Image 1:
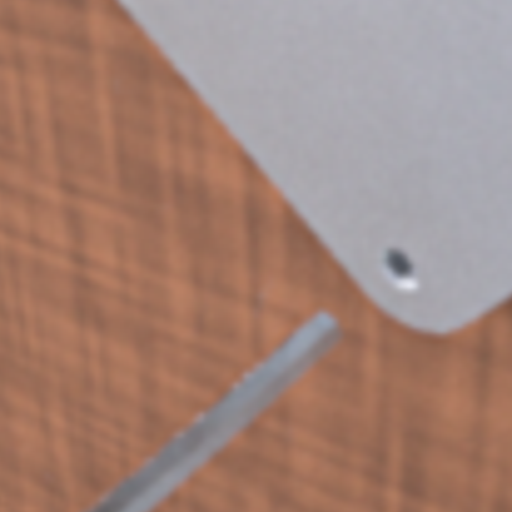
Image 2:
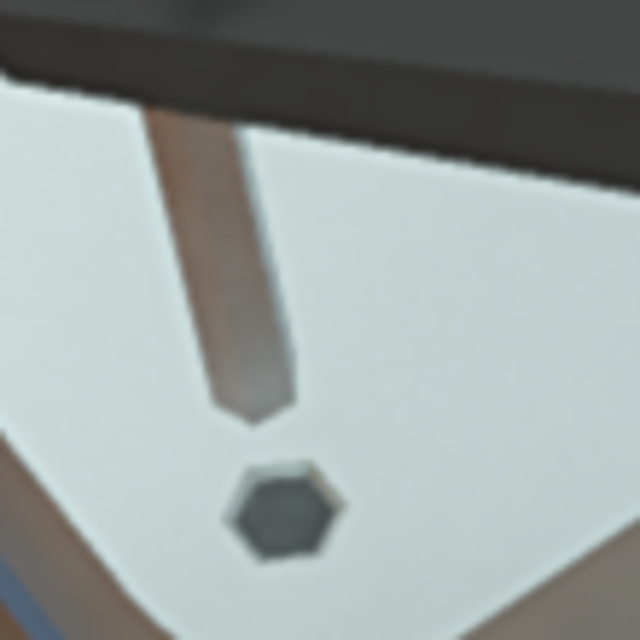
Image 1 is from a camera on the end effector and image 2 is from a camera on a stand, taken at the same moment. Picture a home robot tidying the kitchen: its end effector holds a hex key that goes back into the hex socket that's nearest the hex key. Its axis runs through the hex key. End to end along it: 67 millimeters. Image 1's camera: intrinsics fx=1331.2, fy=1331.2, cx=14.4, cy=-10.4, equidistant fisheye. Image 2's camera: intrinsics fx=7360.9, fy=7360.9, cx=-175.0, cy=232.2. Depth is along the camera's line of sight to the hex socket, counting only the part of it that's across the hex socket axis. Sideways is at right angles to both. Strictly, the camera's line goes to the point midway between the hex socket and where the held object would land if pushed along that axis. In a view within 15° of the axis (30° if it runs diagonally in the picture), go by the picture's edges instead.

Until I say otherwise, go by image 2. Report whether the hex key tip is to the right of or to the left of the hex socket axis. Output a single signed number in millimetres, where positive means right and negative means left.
-0.5
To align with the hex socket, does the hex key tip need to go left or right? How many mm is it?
Right, 0.5 mm
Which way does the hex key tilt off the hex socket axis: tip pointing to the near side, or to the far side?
Far side
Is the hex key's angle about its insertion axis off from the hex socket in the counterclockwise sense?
Yes.
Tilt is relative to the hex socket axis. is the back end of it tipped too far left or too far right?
left
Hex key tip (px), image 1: [328, 325]
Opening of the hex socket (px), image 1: [398, 268]
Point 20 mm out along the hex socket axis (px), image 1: [285, 367]
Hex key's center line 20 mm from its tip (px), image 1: [203, 437]
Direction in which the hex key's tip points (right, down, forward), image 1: [0.75, -0.47, 0.47]
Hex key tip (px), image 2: [255, 385]
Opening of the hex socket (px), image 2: [284, 512]
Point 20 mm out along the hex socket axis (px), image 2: [254, 303]
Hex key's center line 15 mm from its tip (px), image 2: [220, 237]
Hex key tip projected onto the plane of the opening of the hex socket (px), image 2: [273, 509]
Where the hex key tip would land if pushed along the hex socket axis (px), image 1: [394, 266]
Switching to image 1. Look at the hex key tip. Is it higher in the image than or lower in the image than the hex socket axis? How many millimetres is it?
Higher, 0.4 mm
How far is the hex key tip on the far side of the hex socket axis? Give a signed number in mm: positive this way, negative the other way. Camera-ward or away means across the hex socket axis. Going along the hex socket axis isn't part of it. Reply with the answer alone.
0.3
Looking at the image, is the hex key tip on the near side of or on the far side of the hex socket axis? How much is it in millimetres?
Far side, 0.3 mm
